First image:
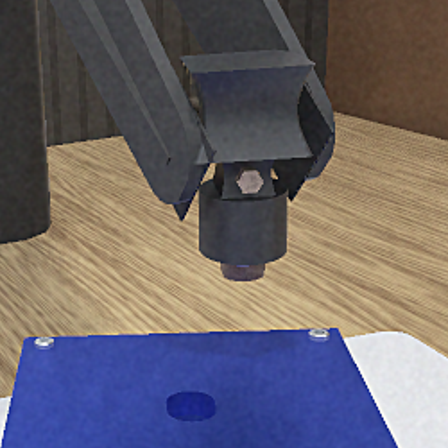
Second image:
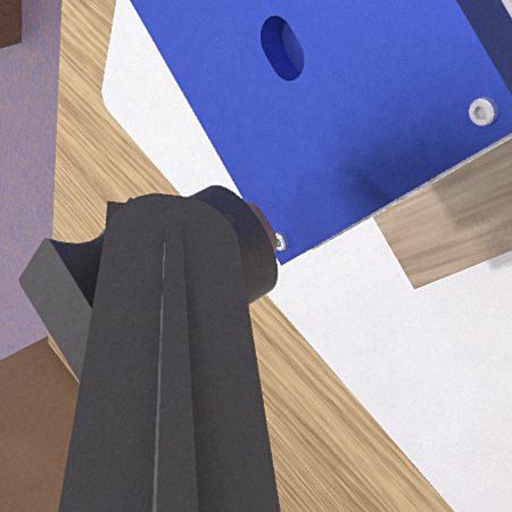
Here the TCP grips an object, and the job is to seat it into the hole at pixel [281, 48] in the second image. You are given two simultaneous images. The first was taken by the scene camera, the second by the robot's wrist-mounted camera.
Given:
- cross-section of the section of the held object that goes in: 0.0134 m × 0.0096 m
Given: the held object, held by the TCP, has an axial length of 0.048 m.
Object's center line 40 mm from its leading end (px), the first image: (242,98)
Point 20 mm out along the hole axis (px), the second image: (211,74)
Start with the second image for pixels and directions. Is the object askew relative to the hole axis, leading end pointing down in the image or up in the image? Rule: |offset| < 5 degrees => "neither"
neither
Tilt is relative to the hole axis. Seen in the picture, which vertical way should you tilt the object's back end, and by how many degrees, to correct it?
Up, 1.6°
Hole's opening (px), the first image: (190,405)
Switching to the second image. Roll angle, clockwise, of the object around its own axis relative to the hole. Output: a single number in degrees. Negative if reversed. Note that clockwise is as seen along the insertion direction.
-1.6
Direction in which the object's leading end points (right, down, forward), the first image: [0.08, 0.93, 0.36]
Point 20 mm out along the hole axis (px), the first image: (190,319)
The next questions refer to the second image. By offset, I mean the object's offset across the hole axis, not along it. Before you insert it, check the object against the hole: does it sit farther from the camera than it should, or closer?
Farther
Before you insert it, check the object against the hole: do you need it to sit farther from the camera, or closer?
Closer
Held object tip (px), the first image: (242,272)
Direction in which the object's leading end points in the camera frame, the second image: [0.75, -0.45, 0.48]
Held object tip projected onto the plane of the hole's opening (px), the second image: (316,198)
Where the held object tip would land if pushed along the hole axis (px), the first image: (241,346)
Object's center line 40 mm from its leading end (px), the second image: (109,311)
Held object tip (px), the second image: (257,228)
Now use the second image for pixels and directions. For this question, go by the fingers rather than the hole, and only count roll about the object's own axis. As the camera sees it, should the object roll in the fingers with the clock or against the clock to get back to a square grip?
against the clock
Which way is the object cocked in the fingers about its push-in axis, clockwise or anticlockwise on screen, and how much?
clockwise, 23.4°
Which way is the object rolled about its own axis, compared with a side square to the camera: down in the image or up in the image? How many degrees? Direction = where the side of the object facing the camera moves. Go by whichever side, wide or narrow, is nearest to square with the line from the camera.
Up, 5.1 degrees
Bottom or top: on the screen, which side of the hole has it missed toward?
bottom
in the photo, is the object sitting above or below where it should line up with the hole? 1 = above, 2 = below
2
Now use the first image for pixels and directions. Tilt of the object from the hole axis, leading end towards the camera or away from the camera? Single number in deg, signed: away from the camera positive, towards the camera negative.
-1.7
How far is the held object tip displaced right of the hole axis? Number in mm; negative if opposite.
11
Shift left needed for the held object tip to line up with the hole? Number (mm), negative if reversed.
11
